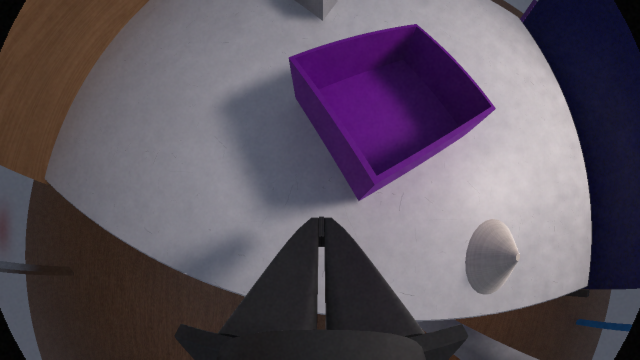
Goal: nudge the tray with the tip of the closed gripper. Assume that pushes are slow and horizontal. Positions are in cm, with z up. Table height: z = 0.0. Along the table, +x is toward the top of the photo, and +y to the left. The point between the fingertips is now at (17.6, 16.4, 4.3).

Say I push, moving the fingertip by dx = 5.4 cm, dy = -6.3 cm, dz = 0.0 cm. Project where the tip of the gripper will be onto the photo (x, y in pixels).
(407, 144)

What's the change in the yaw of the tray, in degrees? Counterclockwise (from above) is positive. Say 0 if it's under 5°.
15
